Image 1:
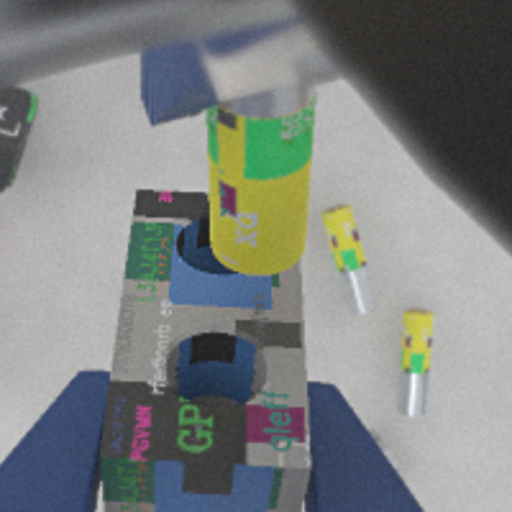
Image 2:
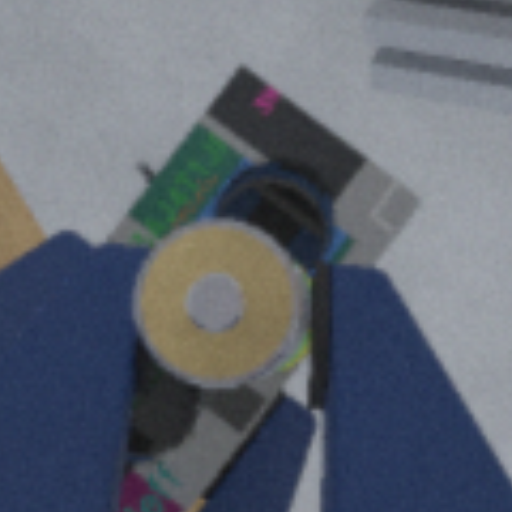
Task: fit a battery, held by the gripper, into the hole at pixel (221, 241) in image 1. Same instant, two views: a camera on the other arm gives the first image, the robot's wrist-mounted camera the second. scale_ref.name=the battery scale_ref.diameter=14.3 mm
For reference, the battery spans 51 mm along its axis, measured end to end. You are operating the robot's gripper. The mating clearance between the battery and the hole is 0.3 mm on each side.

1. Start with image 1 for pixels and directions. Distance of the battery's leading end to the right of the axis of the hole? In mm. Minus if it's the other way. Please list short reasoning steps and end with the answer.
Tip at (258, 242), hole at (221, 241)
Gap along the axis ≈ 9.2 mm
Pushed straight in, it lands at (253, 287)
Its miss has a component of 36.1 px right
Scale that way ≈ 6.24 px/mm
Offset = 36.1 / 6.24 = 5.8 mm
Answer: +5.8
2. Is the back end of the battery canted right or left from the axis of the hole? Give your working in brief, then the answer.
Tip at (258, 242)
20 mm back along its center line: (260, 138)
If it were straight, that would be at (269, 132)
The difference has a component of 9.2 px left
At about 7.4 px/mm, that's 9.2 / 7.4 = 1.2 mm
Its back end leans asin(1.2 / 20) = 3° that way, so its tip points right
Answer: Left
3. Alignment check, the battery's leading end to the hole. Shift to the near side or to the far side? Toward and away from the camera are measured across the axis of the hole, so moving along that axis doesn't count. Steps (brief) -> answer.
Tip at (258, 242), hole at (221, 241)
Gap along the axis ≈ 9.2 mm
Pushed straight in, it lands at (253, 287)
Its miss has a component of 42.9 px to the near side
Scale that way ≈ 4.1 px/mm
Offset = 42.9 / 4.1 = 10.5 mm
Answer: Far side
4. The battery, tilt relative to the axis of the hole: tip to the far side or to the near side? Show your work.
Tip at (258, 242)
20 mm back along its center line: (260, 138)
If it were straight, that would be at (269, 132)
The difference has a component of 6.7 px to the near side
At about 4.02 px/mm, that's 6.7 / 4.02 = 1.7 mm
Its back end leans asin(1.7 / 20) = 5° that way, so its tip points to the far side
Answer: Far side
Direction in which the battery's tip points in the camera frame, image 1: [0.03, 0.57, 0.82]
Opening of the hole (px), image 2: (275, 221)
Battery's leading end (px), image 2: (259, 313)
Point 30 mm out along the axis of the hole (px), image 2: (286, 191)
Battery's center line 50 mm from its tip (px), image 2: (216, 302)
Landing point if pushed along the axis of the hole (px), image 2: (257, 317)
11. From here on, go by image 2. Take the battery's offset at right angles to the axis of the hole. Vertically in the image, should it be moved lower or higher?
Higher
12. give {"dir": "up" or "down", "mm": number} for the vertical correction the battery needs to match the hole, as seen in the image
{"dir": "up", "mm": 11.7}
